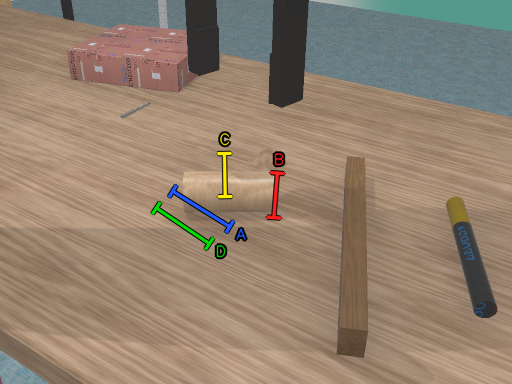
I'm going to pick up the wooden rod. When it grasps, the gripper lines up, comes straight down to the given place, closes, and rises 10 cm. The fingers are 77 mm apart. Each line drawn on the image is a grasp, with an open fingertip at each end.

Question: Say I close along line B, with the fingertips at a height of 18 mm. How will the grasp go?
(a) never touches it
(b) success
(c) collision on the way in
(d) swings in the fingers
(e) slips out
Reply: b
